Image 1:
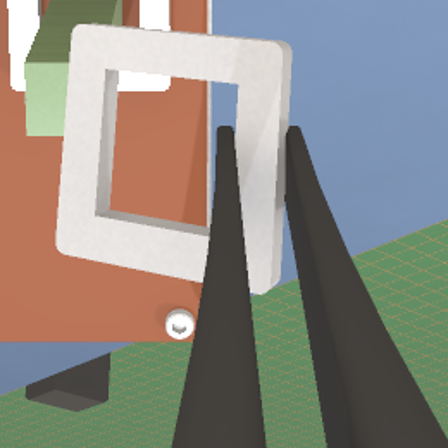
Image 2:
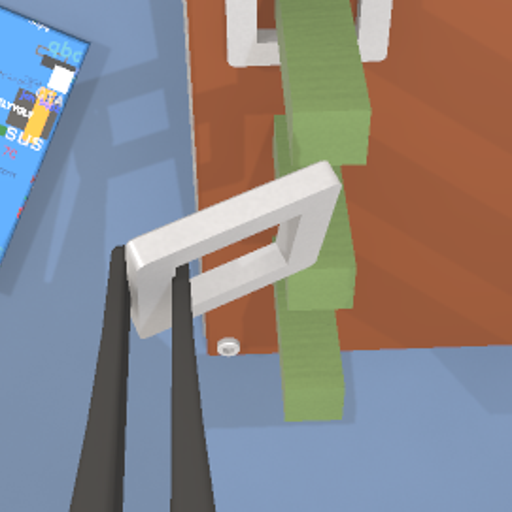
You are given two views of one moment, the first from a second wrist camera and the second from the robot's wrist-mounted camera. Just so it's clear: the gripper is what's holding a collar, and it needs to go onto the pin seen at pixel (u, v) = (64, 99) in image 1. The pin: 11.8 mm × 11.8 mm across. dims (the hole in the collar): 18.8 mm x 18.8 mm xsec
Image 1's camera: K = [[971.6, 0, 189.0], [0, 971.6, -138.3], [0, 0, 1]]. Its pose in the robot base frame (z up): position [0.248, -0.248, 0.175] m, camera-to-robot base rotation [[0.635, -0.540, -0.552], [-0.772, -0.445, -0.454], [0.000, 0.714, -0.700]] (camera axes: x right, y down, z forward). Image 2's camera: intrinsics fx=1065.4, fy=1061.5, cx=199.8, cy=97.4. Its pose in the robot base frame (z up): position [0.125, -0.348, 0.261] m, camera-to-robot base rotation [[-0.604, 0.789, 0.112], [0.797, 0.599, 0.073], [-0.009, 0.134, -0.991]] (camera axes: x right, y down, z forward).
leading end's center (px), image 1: (178, 147)
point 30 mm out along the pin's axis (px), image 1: (33, 208)
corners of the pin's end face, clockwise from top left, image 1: (23, 62), (103, 62), (104, 136), (26, 136)
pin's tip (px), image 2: (330, 139)
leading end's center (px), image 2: (223, 241)
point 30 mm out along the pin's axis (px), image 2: (354, 294)
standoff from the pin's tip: 18 mm
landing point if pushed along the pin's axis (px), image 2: (219, 151)
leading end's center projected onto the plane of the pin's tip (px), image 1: (179, 87)
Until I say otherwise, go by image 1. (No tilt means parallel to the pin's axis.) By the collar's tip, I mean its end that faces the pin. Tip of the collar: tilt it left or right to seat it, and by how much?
Left by 26.2°
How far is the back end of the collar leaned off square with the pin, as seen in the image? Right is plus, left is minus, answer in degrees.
-26.2°
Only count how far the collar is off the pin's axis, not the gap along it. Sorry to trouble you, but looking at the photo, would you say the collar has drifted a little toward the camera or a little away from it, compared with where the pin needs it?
toward
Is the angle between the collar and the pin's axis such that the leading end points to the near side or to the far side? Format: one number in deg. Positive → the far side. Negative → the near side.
+15.2
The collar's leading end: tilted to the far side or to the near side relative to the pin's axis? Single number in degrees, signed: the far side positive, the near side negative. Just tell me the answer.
+15.2
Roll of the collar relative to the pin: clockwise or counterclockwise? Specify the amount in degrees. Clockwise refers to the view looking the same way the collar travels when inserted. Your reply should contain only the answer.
0.0°
